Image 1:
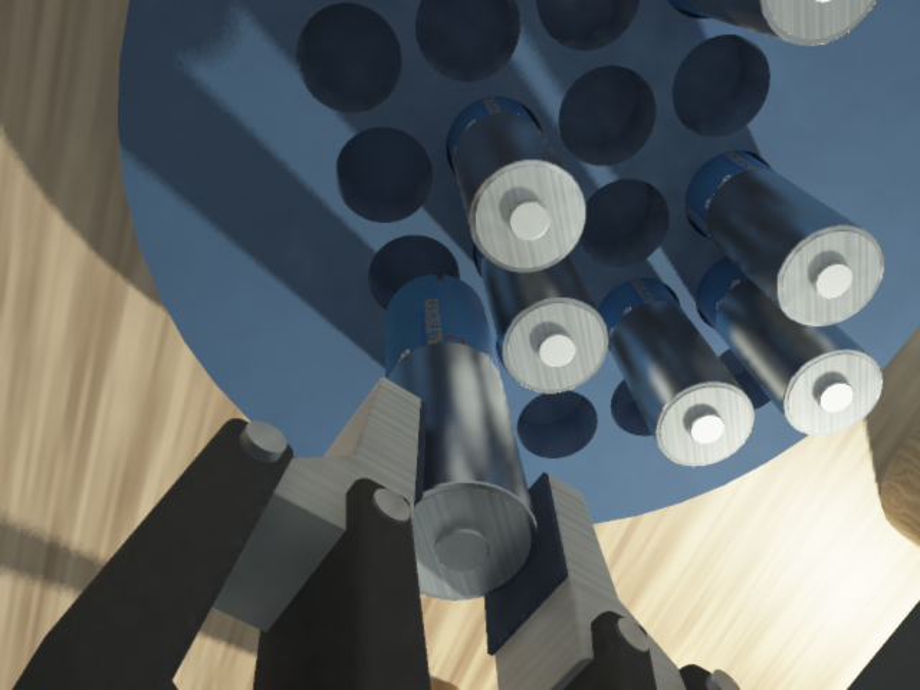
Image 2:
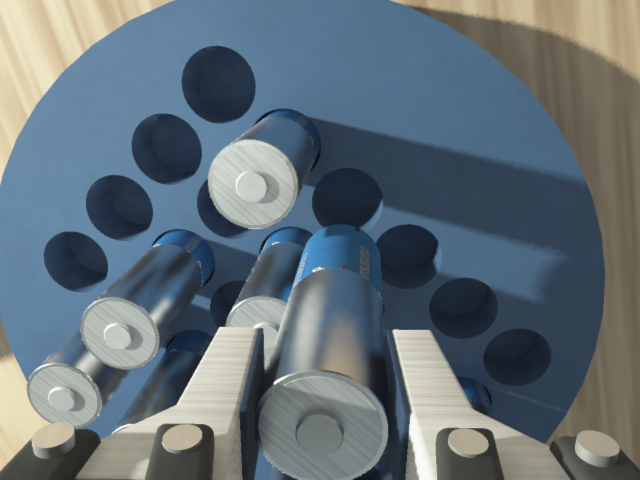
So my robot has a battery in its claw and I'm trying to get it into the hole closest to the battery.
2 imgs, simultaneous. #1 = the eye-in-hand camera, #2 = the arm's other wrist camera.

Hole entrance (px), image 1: x=414, y=278
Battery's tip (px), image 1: x=435, y=319
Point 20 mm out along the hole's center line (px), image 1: x=416, y=312
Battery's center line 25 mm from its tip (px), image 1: x=442, y=378
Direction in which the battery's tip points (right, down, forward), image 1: [-0.08, -0.47, 0.88]
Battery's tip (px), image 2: x=341, y=260
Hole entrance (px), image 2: x=347, y=203
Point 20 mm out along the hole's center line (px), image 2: x=344, y=221
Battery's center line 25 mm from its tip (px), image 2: x=336, y=301
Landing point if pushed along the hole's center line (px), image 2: x=346, y=221
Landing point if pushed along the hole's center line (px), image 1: x=428, y=258
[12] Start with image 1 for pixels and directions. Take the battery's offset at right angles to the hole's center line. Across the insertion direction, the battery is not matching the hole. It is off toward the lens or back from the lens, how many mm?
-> Toward the lens, 5 mm.
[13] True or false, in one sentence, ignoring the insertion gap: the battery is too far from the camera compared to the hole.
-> False, it is not too far from the camera.
